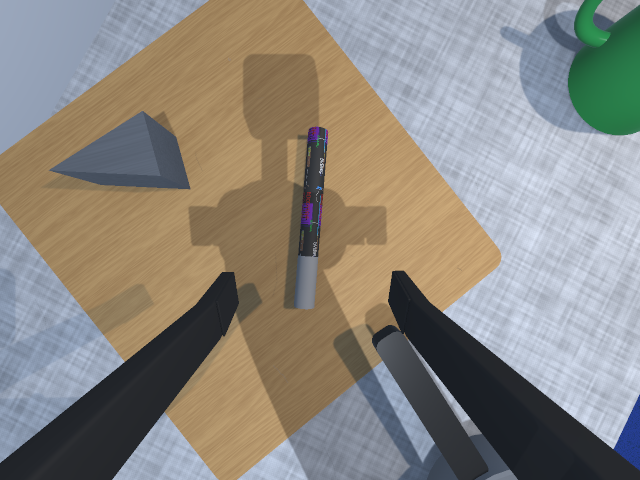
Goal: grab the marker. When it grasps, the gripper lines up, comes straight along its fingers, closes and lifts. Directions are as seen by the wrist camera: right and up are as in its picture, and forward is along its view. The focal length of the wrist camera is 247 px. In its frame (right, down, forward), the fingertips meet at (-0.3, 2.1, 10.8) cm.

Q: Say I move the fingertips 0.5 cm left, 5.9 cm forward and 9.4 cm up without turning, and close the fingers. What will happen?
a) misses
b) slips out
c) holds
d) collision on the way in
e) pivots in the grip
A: a

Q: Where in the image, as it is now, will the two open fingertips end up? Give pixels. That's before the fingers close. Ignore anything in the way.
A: (259, 131) and (358, 132)

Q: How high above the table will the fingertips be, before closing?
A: 3.8 cm
